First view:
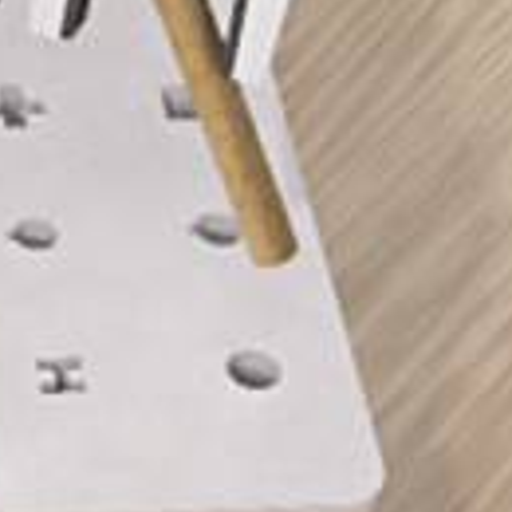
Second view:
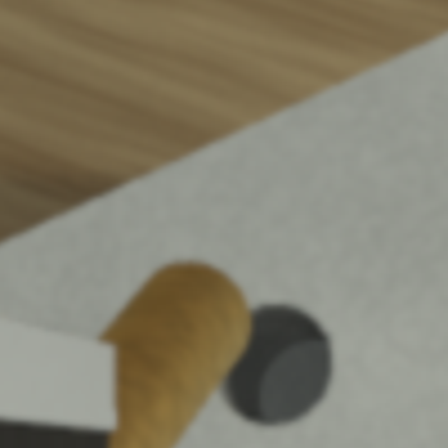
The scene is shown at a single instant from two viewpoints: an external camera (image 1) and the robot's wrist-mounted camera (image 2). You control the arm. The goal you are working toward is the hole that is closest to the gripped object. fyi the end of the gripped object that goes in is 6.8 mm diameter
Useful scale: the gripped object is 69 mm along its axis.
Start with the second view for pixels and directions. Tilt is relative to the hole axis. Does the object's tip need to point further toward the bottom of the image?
Yes
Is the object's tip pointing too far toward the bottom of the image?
No
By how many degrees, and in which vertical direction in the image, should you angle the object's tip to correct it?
26.5° down
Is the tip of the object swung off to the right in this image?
Yes.
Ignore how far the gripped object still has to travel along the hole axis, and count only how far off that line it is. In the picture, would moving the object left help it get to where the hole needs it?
No
